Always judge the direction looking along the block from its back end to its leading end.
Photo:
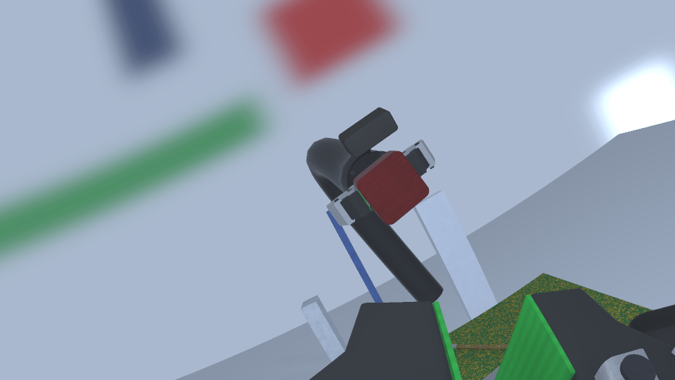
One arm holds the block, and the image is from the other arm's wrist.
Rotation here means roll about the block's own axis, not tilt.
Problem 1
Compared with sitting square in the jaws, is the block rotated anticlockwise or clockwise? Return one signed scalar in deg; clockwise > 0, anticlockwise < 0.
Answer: +4
